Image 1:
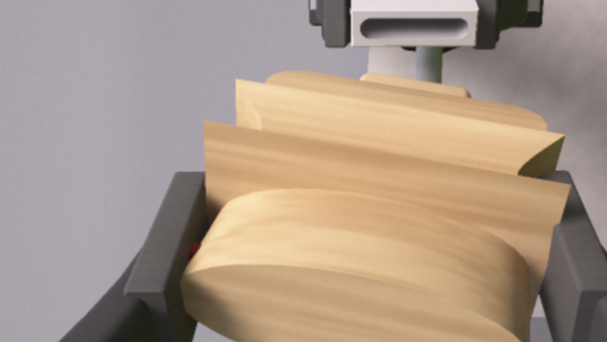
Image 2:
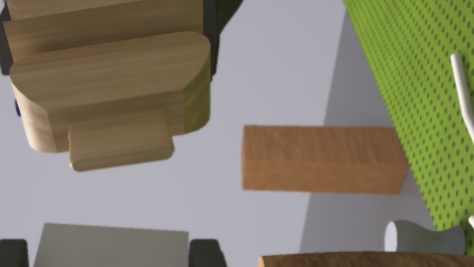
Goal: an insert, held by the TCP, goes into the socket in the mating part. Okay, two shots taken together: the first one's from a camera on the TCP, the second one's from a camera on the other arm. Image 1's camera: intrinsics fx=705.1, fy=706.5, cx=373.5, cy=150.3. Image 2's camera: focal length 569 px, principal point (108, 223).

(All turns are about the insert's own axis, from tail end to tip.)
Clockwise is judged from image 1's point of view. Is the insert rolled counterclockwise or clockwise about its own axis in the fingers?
Clockwise
